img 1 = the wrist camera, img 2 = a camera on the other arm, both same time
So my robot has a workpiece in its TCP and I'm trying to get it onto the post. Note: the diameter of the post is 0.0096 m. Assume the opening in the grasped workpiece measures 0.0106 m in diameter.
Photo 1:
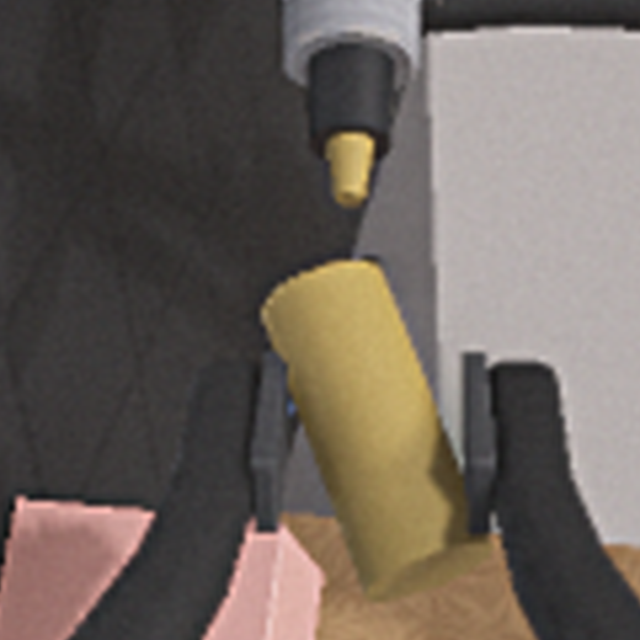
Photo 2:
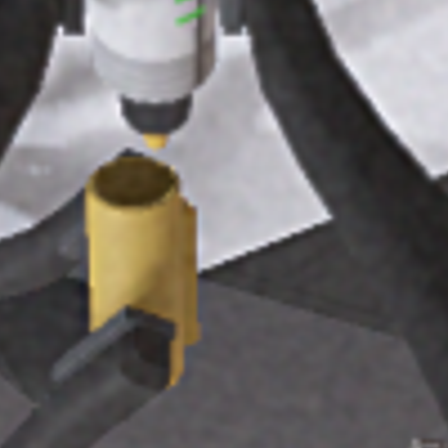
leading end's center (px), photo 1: [321, 293]
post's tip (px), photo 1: [349, 199]
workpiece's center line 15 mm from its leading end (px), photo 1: [374, 429]
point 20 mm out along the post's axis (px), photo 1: [346, 380]
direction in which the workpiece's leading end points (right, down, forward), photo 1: [-0.34, -0.85, 0.41]
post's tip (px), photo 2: [156, 139]
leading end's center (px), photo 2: [133, 181]
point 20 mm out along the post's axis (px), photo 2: [158, 231]
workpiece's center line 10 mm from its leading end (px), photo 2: [135, 245]
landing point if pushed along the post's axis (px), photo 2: [131, 124]
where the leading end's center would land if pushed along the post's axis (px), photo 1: [324, 184]
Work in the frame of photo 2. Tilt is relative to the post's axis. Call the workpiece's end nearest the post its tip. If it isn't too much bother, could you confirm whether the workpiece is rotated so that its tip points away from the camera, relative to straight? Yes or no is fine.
Yes
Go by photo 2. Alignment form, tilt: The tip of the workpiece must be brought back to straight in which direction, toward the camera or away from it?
The tip must be brought back 20° toward the camera.
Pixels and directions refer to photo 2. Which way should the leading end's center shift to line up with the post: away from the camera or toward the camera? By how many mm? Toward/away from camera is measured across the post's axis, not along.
2 mm toward
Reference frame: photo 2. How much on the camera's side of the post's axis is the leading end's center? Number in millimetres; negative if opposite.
-2
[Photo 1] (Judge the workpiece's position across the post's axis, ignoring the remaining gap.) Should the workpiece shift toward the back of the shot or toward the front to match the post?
Toward the back
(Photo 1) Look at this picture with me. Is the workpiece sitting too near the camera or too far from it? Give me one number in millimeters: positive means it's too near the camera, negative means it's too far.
+3 mm
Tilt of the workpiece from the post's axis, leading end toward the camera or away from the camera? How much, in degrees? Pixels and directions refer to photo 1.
1 degree away
